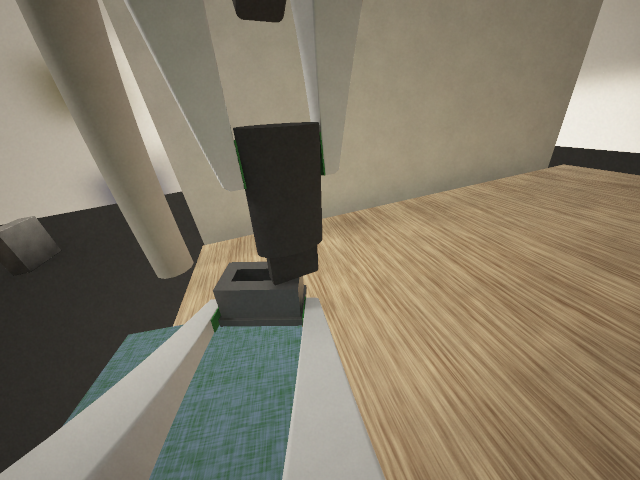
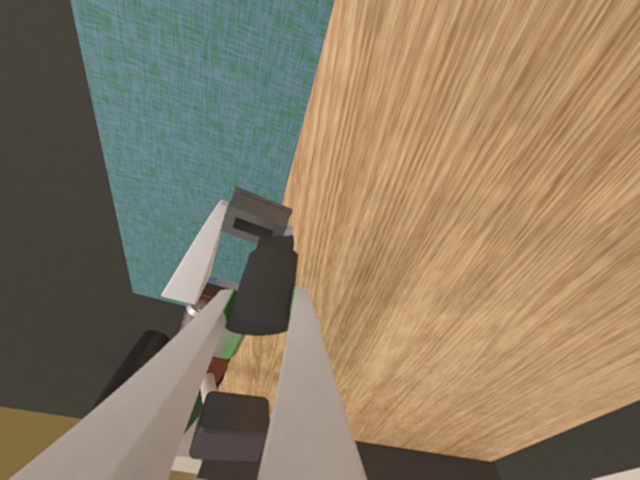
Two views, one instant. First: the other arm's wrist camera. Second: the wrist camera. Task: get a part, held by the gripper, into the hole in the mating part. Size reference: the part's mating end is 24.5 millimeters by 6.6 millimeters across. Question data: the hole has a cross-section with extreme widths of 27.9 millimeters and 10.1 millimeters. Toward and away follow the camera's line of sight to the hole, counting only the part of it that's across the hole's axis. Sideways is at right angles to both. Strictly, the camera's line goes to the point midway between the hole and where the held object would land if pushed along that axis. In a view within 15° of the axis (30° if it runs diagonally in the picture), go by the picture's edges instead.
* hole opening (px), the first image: (260, 274)
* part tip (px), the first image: (294, 274)
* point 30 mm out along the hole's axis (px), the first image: (250, 223)
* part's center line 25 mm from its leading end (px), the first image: (290, 232)
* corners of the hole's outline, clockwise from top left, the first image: (237, 269), (288, 268), (285, 280), (231, 281)
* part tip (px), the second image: (277, 239)
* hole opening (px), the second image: (253, 229)
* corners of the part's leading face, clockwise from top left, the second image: (260, 236), (292, 235), (293, 241), (262, 242)
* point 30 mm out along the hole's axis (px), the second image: (242, 258)
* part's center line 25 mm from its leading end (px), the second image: (272, 263)
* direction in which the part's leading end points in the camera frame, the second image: [0.00, -0.63, 0.78]
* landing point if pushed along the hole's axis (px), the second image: (277, 238)
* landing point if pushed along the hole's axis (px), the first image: (294, 274)
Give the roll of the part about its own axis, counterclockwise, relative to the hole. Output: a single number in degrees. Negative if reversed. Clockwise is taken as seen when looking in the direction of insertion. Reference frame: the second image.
28
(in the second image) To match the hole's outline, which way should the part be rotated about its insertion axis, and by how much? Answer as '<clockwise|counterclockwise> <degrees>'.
clockwise 28
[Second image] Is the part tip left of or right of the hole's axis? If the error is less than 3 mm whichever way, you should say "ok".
right
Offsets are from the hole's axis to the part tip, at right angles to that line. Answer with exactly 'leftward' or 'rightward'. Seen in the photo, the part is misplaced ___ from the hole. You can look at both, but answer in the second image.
rightward
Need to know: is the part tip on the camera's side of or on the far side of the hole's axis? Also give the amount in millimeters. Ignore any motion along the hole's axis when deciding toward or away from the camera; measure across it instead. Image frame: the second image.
2.5 mm to the far side
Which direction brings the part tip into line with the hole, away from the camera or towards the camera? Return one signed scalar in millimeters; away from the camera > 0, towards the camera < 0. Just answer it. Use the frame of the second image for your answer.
-2.5
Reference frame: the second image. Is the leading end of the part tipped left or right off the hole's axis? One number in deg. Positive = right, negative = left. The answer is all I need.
0
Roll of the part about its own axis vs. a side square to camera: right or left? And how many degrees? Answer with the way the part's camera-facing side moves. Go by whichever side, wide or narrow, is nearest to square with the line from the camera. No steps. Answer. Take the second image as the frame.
18° left
